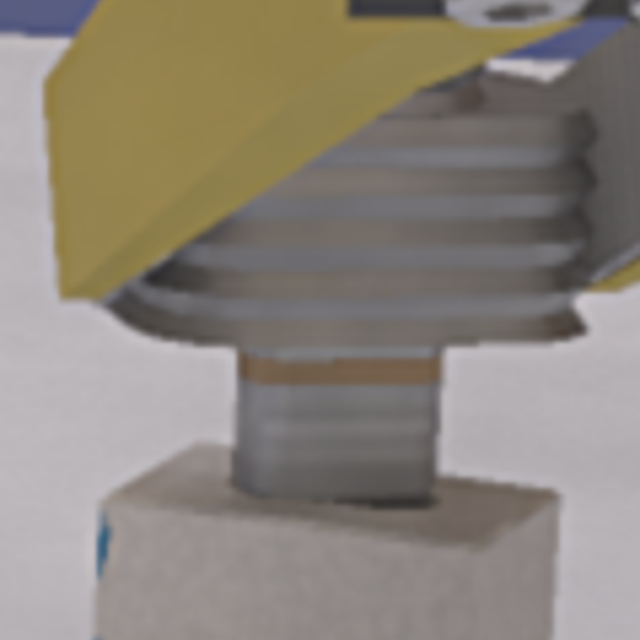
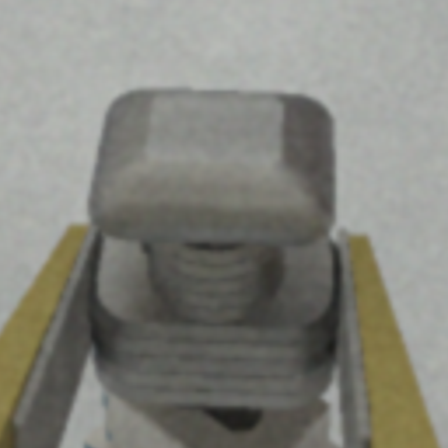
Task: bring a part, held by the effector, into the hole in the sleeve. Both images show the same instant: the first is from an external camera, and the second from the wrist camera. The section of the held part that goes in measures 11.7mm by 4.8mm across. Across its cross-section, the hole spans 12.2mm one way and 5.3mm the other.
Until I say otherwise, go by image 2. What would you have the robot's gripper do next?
Turn the part 37.0° clockwise, as seen from its rear end. Then slide it straight in.

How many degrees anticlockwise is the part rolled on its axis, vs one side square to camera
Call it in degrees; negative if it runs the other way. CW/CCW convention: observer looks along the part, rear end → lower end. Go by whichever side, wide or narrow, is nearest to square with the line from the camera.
-3.7
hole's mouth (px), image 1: (333, 491)
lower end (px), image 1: (333, 488)
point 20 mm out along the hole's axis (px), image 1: (354, 134)
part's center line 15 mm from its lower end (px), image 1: (349, 221)
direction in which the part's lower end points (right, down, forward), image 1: [-0.08, 0.97, 0.24]
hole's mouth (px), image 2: (216, 393)
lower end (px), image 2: (216, 392)
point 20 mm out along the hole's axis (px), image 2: (216, 280)
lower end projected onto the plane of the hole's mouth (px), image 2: (216, 393)
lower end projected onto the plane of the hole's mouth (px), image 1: (333, 491)
